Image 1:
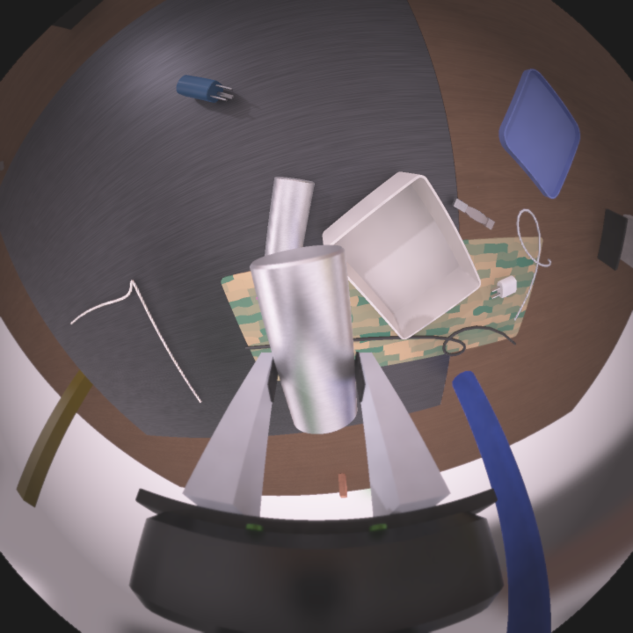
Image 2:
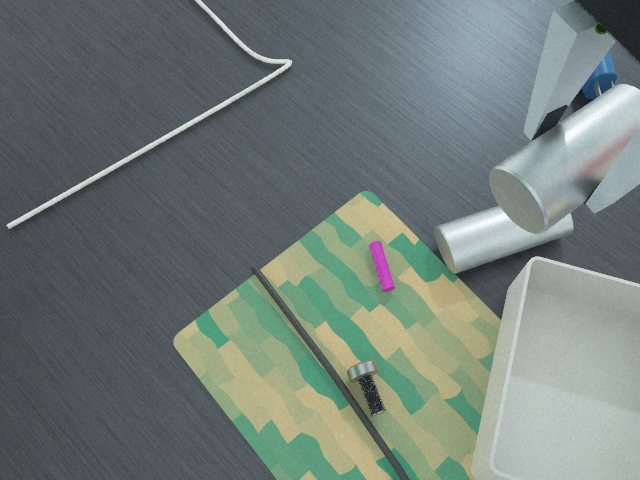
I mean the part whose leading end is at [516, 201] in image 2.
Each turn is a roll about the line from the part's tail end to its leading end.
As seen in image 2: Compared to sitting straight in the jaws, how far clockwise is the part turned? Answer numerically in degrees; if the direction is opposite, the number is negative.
11
